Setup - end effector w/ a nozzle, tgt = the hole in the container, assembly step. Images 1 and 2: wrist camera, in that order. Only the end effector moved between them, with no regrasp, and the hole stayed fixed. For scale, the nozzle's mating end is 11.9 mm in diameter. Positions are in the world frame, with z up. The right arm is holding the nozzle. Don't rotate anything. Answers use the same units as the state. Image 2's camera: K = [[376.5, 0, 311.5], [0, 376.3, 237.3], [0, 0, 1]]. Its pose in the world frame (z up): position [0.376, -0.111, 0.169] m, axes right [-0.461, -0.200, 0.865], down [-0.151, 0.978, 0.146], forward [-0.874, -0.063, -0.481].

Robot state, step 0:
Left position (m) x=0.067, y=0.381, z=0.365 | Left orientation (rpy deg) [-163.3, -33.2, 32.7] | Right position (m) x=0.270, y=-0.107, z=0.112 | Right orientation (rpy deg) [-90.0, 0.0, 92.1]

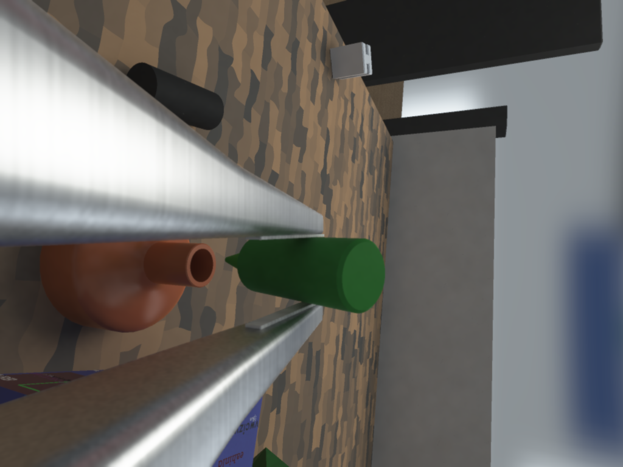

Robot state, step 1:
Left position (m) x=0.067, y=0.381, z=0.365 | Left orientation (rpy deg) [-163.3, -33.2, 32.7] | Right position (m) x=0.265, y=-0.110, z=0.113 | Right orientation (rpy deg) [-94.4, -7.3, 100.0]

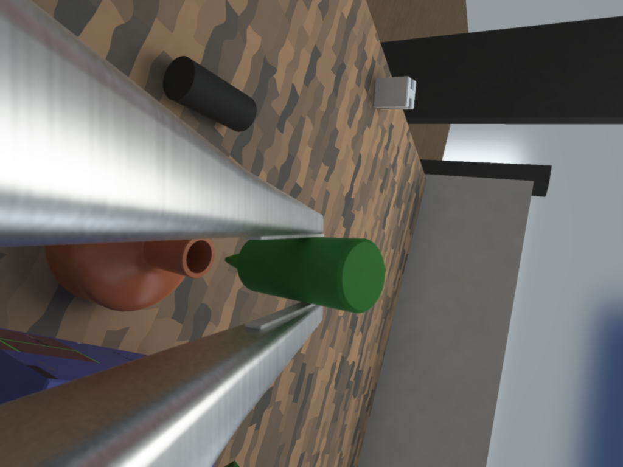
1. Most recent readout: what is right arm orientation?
[-94.4, -7.3, 100.0]

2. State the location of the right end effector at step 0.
x=0.270, y=-0.107, z=0.112

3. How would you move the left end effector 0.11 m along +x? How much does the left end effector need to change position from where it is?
x=0.110, y=0.000, z=0.000
